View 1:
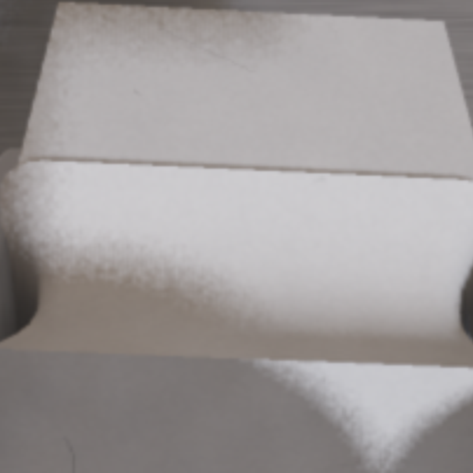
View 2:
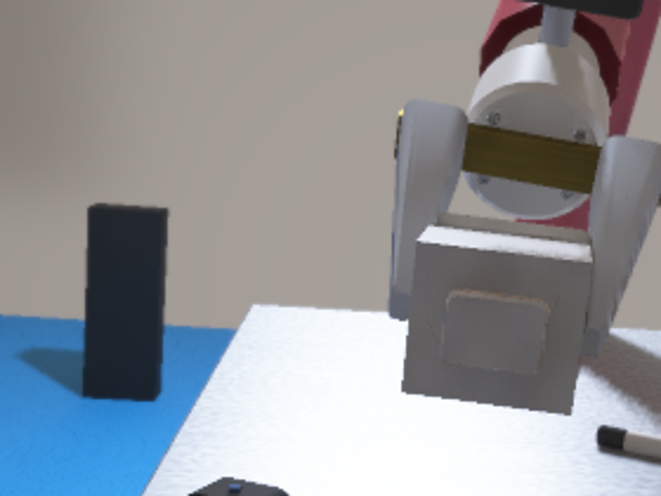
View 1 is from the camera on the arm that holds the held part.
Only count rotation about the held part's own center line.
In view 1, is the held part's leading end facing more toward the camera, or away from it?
Away
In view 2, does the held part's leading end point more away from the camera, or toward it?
Toward
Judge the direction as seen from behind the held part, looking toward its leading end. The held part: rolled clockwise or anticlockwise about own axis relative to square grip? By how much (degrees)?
Clockwise, 3°
